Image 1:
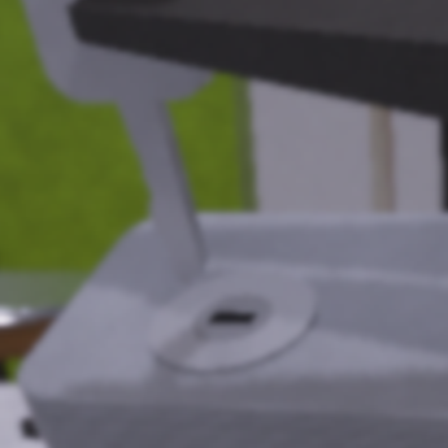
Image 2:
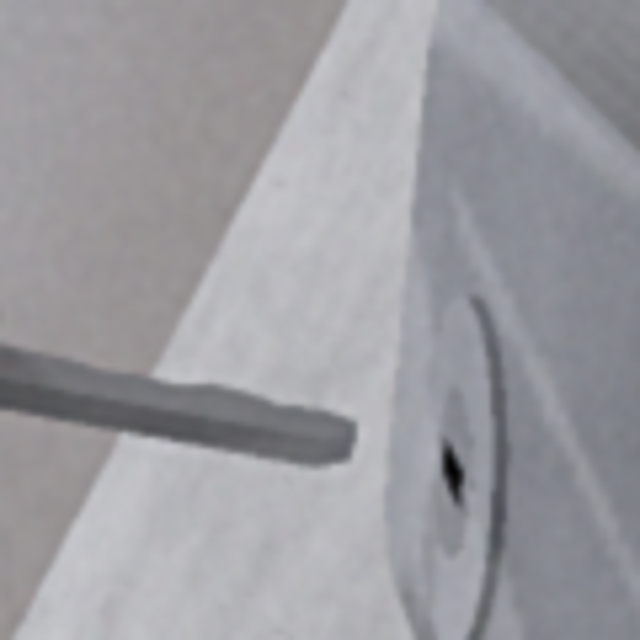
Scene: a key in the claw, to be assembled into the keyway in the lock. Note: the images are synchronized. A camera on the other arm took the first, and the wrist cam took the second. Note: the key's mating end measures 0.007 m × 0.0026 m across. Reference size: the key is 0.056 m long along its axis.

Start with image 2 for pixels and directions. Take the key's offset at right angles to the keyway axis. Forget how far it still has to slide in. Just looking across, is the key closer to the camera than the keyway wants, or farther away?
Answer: farther away
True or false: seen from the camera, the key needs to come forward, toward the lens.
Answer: True
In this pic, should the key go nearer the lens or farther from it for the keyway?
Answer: Nearer
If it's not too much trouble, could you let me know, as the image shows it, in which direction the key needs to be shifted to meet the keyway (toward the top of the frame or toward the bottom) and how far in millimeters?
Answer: Toward the bottom of the frame, 2 mm
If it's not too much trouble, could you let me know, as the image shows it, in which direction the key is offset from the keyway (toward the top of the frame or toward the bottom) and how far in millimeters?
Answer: Toward the top of the frame, 2 mm
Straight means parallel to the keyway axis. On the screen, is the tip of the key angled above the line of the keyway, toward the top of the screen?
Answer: No
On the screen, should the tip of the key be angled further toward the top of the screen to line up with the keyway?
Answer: Yes
